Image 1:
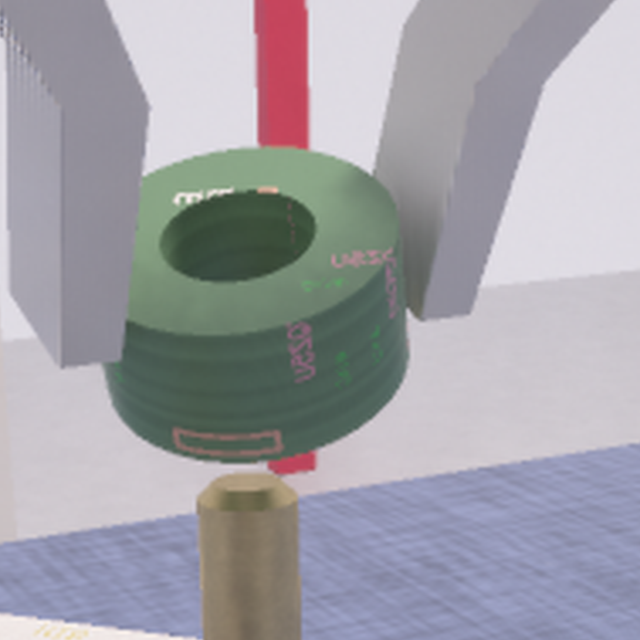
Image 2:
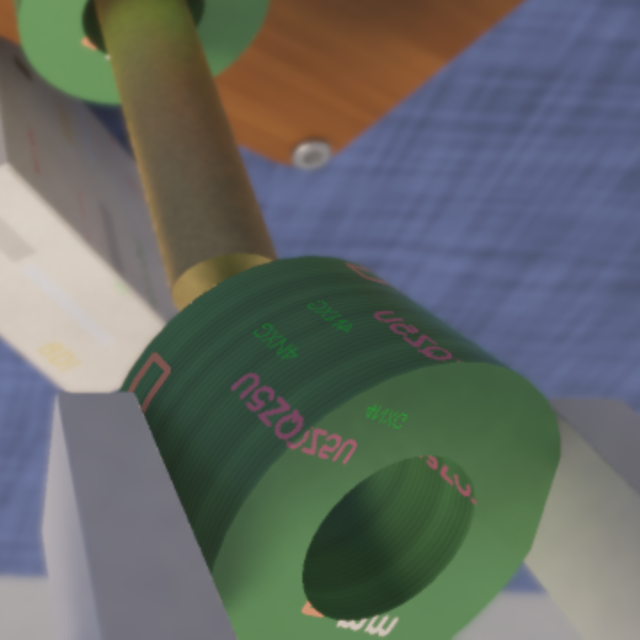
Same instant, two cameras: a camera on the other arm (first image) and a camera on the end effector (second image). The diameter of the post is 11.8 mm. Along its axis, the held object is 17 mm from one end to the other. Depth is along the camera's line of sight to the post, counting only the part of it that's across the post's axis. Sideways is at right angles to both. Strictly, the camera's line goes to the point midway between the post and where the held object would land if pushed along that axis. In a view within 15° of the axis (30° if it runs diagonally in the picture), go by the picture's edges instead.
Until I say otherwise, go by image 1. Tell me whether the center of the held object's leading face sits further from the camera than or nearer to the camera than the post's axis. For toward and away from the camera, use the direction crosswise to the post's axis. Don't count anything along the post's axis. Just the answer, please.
Nearer
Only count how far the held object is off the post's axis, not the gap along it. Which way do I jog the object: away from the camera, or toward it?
away
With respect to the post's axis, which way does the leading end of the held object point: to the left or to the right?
Right
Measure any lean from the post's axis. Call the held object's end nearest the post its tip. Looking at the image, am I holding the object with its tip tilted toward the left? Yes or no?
No
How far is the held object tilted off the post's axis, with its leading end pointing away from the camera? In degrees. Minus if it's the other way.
+26
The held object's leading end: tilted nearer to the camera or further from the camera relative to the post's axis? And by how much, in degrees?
26° further
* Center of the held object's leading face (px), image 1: (258, 363)
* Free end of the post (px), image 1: (246, 481)
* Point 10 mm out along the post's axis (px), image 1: (243, 396)
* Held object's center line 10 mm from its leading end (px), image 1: (246, 291)
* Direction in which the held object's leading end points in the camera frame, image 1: [0.11, 0.70, 0.70]
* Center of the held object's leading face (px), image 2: (259, 412)
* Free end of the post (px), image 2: (232, 303)
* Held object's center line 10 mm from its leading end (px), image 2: (329, 481)
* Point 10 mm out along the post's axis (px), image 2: (257, 385)
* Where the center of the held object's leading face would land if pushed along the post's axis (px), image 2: (223, 295)
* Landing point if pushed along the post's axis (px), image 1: (261, 482)
